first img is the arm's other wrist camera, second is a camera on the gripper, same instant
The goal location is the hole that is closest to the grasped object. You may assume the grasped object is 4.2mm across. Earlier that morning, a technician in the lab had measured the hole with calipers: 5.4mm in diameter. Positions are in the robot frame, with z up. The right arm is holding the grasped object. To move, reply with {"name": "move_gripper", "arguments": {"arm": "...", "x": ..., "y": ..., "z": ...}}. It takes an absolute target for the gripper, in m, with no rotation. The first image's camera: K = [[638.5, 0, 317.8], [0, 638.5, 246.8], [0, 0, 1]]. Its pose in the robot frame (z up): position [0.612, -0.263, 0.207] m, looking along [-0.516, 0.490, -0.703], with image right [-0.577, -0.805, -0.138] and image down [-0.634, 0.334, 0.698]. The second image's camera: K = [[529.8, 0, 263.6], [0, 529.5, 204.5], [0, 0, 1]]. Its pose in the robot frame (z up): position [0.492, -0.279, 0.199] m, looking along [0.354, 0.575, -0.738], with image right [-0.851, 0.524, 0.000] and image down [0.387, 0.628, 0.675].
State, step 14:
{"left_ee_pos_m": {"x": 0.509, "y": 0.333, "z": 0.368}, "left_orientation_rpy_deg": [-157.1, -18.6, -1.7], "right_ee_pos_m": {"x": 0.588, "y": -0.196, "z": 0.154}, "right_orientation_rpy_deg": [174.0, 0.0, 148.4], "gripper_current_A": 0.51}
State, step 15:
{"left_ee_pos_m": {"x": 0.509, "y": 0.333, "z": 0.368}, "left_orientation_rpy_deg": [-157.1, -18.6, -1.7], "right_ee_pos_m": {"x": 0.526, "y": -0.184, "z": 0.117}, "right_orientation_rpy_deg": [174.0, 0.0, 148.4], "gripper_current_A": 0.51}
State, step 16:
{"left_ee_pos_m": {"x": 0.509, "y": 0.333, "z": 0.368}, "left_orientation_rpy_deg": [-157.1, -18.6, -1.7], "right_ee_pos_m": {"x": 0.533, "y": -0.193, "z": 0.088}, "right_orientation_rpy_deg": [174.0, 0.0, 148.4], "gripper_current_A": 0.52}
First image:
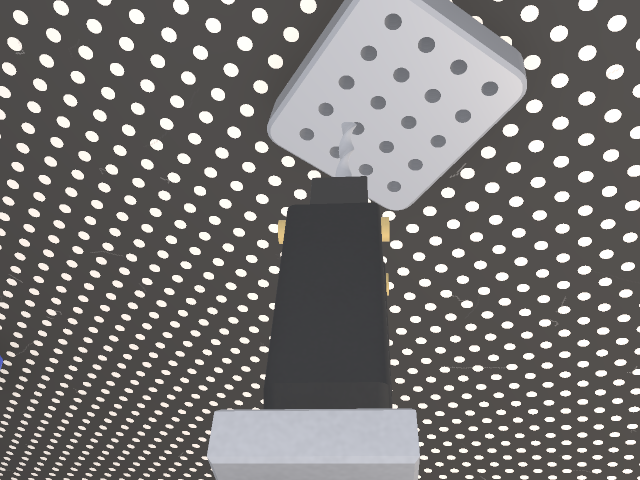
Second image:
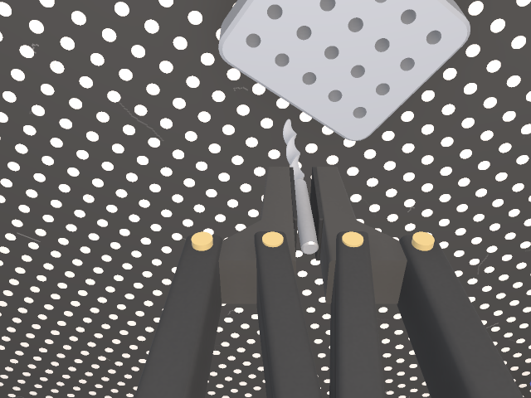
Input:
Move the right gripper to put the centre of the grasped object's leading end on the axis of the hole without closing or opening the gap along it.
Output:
{"name": "move_gripper", "arguments": {"arm": "right", "x": 0.533, "y": -0.195, "z": 0.088}}

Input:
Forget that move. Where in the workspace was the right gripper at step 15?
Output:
{"x": 0.526, "y": -0.184, "z": 0.117}
